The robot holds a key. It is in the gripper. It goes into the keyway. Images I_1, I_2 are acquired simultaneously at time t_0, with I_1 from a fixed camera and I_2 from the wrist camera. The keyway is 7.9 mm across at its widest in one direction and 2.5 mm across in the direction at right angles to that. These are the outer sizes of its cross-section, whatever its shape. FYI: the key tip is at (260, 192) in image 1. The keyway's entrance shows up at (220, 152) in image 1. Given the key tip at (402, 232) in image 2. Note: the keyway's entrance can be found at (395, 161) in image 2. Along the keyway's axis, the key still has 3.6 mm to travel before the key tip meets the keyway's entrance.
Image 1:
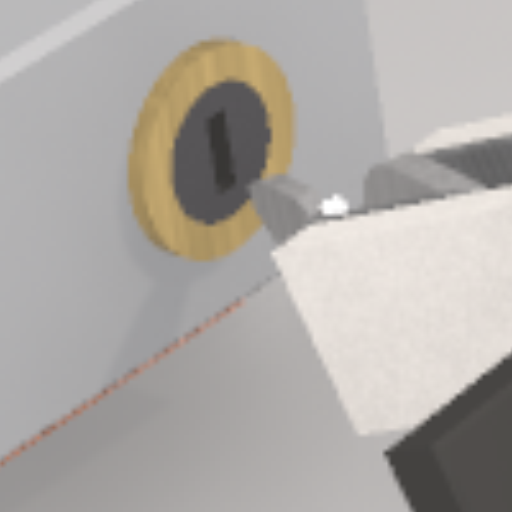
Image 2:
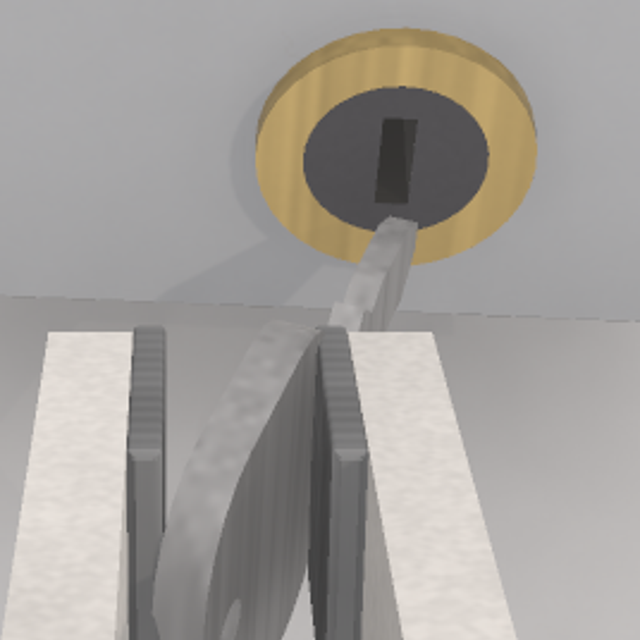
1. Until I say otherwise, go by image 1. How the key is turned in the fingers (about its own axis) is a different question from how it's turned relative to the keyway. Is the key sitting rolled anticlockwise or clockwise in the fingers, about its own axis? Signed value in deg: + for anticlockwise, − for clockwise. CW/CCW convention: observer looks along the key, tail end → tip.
-1
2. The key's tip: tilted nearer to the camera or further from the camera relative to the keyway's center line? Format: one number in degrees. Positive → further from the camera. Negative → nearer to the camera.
18
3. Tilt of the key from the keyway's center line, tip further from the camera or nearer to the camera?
Further
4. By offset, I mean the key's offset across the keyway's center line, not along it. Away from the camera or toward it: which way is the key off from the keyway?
away
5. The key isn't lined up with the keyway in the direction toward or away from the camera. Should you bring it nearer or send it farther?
Nearer
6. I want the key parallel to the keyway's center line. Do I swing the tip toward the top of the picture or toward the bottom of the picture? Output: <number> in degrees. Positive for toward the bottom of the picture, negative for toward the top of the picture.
6
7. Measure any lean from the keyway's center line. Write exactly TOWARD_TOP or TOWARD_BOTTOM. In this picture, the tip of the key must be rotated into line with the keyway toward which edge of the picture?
TOWARD_BOTTOM
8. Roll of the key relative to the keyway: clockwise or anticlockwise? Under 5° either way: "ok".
ok
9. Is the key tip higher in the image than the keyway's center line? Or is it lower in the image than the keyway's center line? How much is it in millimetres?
Lower, 2.5 mm
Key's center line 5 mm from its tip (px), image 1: (287, 206)
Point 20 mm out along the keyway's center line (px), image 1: (384, 200)
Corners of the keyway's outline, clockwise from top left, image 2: (383, 117), (417, 118), (407, 204), (374, 202)
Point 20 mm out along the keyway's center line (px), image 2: (403, 350)
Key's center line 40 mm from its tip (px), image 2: (222, 588)
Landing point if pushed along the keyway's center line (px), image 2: (401, 200)
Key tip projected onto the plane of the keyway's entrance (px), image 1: (231, 183)
